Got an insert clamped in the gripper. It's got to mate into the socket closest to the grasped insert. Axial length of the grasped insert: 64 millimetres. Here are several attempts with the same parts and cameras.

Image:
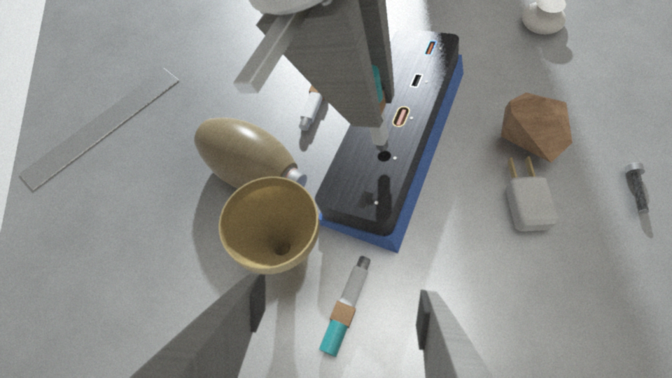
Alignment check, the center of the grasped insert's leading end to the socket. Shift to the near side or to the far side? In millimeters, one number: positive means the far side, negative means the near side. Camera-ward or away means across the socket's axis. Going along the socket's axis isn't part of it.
0

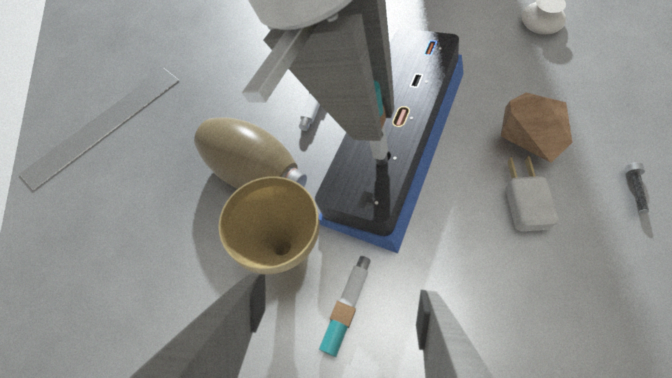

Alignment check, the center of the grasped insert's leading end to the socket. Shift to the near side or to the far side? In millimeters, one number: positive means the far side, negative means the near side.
4

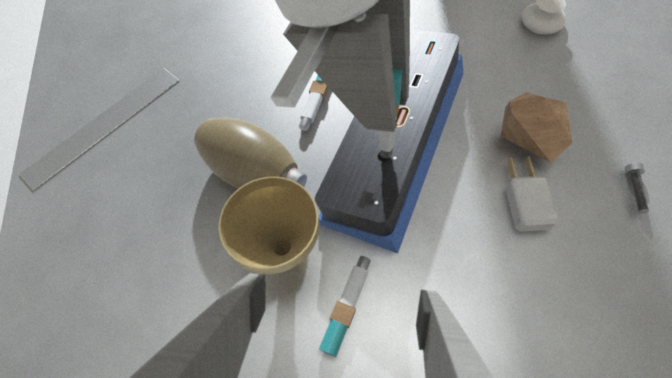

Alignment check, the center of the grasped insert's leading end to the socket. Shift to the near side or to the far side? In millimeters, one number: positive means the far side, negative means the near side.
1

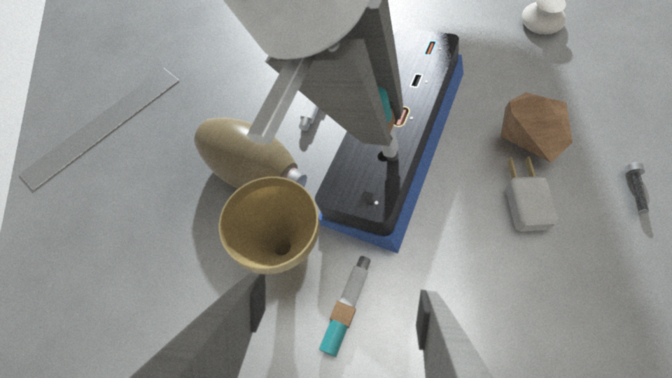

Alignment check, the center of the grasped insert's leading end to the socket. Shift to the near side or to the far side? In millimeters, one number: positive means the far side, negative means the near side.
3

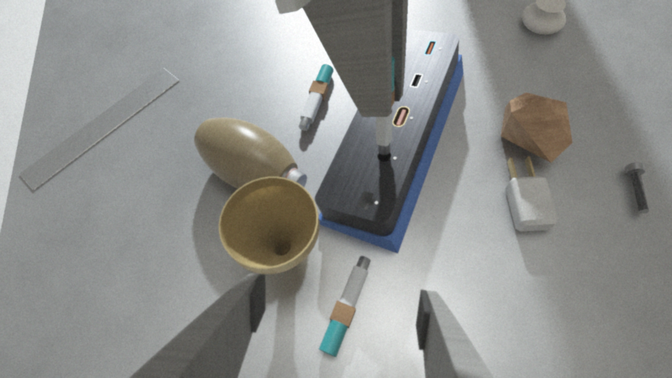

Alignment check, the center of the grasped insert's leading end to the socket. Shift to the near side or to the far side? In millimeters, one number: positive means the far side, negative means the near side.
-1

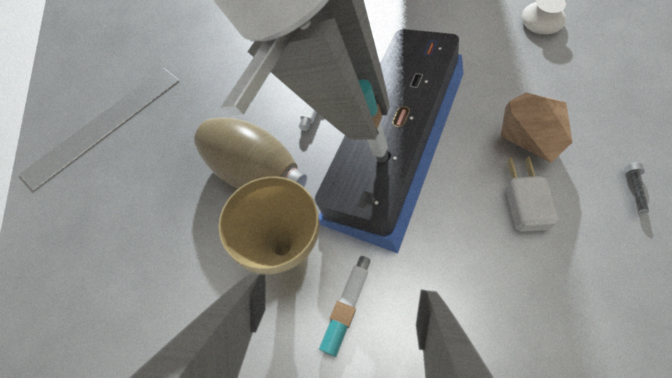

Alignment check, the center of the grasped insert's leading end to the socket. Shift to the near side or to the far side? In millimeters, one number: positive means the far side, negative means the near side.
2

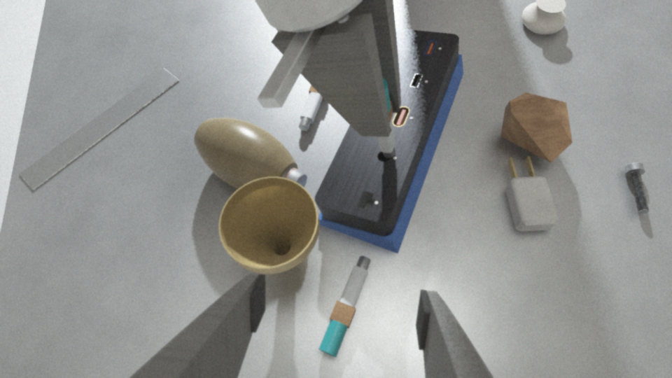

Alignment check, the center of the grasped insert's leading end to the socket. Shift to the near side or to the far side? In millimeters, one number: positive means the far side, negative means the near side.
-1

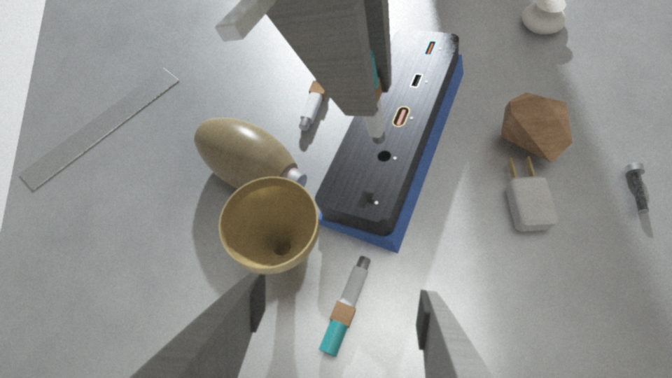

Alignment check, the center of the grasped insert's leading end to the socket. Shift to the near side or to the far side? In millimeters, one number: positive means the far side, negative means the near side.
5
